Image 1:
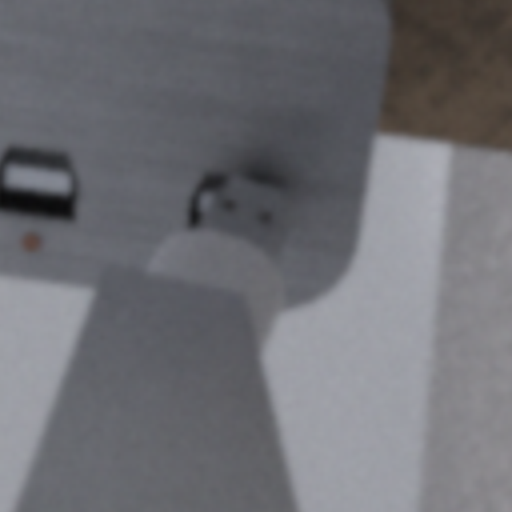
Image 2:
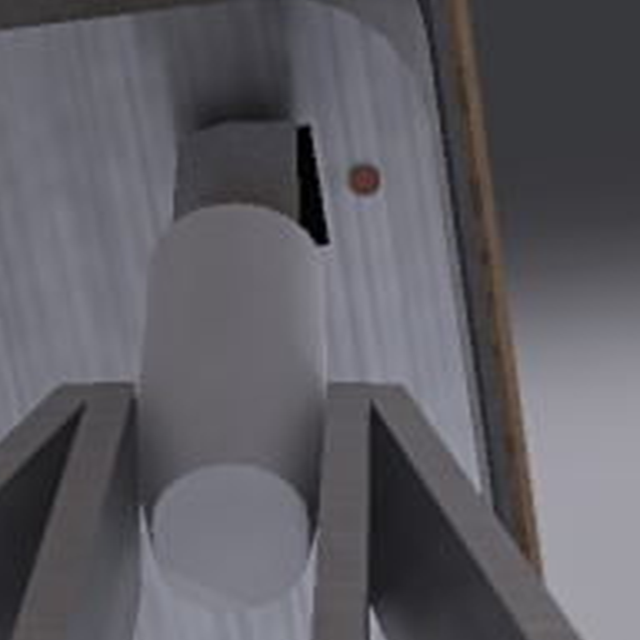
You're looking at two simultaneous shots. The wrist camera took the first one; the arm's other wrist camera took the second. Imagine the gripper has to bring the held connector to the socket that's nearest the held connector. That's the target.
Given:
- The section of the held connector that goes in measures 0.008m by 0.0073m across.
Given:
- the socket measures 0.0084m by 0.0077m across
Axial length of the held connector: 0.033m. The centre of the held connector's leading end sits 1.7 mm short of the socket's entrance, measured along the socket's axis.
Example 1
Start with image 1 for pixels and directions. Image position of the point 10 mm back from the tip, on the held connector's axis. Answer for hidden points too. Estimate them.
[225, 267]

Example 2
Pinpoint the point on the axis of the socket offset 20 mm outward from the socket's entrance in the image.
[208, 322]

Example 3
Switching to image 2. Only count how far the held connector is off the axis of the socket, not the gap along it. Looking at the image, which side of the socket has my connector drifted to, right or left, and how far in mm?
Left, 1.5 mm

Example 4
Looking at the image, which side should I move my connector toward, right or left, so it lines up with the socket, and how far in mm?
Right, 1.5 mm

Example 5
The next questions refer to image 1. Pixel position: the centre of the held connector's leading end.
[251, 213]

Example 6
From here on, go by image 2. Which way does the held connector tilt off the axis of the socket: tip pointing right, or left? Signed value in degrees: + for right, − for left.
-4

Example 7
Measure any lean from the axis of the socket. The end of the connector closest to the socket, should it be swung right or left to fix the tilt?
It should be swung right.

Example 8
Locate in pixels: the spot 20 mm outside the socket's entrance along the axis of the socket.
[238, 345]

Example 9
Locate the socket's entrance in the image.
[260, 192]

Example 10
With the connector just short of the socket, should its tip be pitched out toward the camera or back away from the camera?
Back away from the camera

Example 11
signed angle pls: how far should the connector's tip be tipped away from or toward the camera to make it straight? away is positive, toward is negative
+8°

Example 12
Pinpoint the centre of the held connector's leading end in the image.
[238, 175]

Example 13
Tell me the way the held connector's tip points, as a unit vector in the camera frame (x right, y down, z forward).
[-0.04, -0.49, 0.87]

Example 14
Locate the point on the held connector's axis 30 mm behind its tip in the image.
[231, 494]

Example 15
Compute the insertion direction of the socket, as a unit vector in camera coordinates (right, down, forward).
[0.01, -0.36, 0.93]

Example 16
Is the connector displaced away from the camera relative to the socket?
No

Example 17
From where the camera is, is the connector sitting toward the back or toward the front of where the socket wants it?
front

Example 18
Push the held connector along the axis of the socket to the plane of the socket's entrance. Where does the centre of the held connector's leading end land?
[240, 164]

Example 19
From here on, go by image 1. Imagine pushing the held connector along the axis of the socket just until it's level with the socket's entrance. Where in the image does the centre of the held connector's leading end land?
[253, 204]

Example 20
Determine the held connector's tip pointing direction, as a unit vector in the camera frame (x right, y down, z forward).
[0.21, -0.38, 0.90]

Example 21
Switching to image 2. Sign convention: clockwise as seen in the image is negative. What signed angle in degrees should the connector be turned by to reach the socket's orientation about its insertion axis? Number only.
8

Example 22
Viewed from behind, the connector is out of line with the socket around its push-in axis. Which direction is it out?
Clockwise

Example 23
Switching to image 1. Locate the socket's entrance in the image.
[231, 210]

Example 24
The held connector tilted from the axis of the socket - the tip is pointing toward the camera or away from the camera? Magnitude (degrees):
toward, 2 degrees

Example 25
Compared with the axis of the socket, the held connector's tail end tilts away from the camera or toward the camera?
away

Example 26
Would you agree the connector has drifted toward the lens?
Yes

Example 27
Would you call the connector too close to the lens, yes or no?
Yes

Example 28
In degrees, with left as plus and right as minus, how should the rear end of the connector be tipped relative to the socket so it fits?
-8°
